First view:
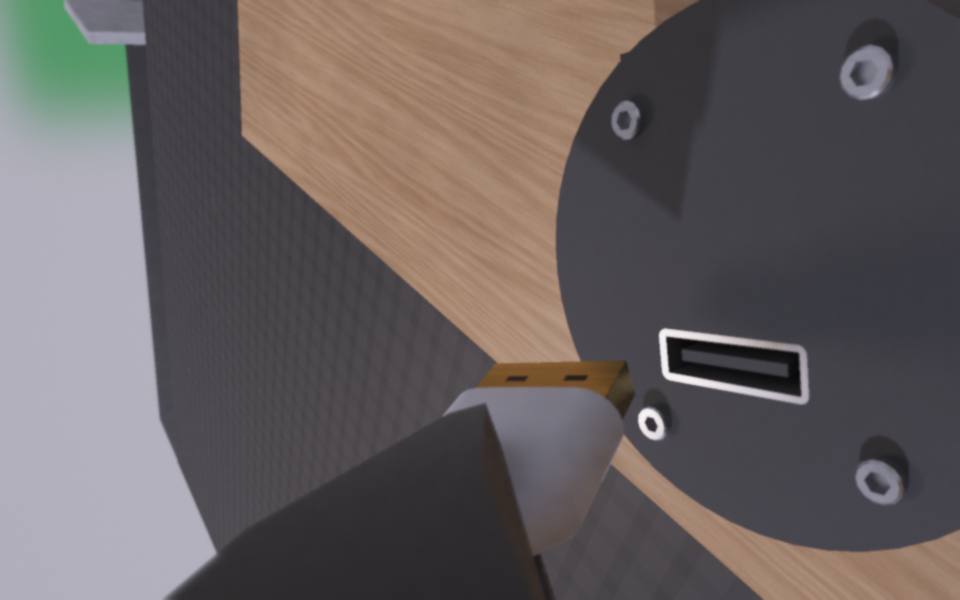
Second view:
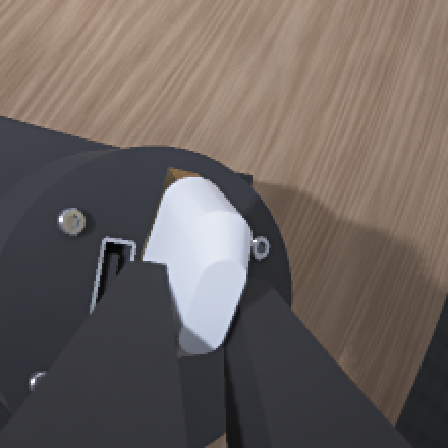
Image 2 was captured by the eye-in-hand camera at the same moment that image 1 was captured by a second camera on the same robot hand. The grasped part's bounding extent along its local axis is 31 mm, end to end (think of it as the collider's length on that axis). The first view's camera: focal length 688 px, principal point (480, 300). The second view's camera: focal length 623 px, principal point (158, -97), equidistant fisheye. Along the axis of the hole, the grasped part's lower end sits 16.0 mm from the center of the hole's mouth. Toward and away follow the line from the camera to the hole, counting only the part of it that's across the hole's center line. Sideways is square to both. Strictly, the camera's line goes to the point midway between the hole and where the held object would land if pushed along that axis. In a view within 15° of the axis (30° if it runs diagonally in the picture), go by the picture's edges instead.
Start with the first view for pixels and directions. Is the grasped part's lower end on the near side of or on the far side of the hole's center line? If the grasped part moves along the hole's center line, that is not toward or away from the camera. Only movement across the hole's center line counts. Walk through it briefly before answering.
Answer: The first view: tip at (562, 377), hole at (727, 363)
The second view: tip at (166, 222), hole at (110, 293)
Let g be the gap along the axis, d the offset away from the first view's camera, and s the offset downward in the first view
s ≈ -6.3 mm
In the first view it looks 20.8 mm out along the axis: 0.62 g + 0.78 d + 0.04 s = 20.8
In the second view it looks 4.9 mm out along the axis: 0.48 g - 0.51 d - 0.71 s = 4.9
Solving: g = 16.0 mm, d = 14.2 mm
Final answer: far side
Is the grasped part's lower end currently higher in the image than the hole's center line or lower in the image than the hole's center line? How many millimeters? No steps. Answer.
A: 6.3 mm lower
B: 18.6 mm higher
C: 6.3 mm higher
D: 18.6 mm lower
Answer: C
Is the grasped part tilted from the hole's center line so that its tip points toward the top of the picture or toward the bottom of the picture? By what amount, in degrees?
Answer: 24° up
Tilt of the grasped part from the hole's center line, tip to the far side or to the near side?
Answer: far side
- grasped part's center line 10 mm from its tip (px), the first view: (534, 419)
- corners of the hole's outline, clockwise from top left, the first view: (664, 334), (800, 351), (802, 397), (668, 373)
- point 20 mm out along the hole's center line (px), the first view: (627, 405)
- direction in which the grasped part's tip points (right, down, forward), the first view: [0.46, -0.46, 0.76]
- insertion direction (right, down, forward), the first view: [0.80, -0.20, 0.57]
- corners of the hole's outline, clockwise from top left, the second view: (105, 241), (132, 245), (116, 343), (88, 341)
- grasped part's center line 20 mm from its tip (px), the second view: (192, 272)
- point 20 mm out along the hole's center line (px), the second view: (166, 311)
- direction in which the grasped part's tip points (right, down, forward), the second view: [-0.17, 0.12, 0.98]
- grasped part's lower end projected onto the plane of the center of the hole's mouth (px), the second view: (123, 218)
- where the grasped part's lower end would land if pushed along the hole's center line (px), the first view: (639, 350)
